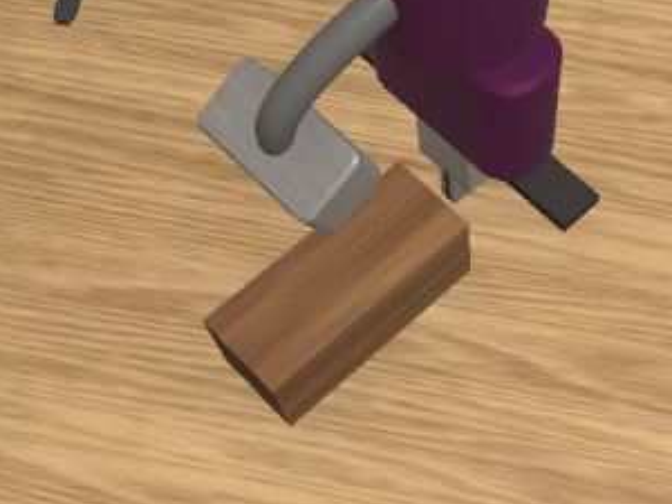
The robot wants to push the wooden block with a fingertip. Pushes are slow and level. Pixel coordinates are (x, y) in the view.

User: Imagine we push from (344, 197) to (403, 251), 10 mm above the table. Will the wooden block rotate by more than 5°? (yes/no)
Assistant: yes
